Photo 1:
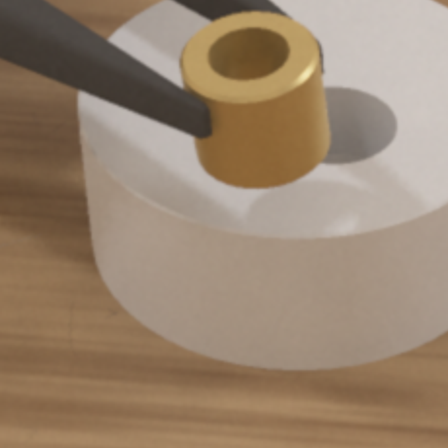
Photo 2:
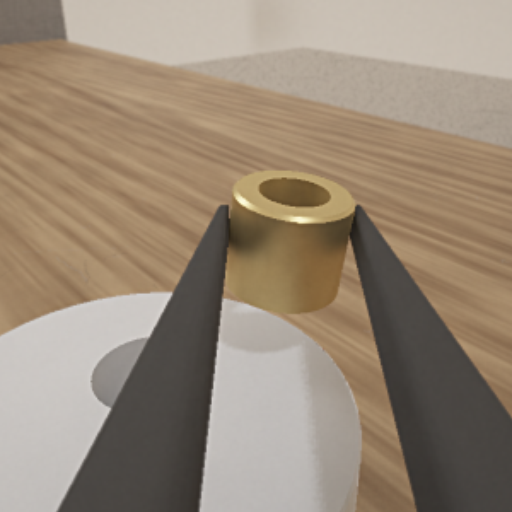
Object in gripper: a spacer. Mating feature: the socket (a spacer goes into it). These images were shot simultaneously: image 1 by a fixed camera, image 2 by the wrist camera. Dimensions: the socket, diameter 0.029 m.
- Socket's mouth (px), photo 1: (333, 124)
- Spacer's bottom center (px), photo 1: (263, 143)
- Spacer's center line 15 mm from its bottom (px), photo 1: (254, 88)
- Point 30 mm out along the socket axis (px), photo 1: (332, 13)
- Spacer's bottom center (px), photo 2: (281, 280)
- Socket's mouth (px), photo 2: (151, 371)
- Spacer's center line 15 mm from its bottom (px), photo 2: (289, 226)
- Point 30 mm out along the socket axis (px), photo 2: (139, 265)
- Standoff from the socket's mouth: 18.6 mm
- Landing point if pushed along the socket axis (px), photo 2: (280, 340)
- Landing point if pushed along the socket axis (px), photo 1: (265, 211)

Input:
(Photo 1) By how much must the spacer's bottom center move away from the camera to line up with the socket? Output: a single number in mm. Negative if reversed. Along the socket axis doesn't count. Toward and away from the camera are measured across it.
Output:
30.6

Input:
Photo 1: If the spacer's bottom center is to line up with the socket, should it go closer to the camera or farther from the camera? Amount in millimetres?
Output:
30.6 mm farther

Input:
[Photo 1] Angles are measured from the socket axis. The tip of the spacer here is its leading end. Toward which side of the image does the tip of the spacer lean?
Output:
Right
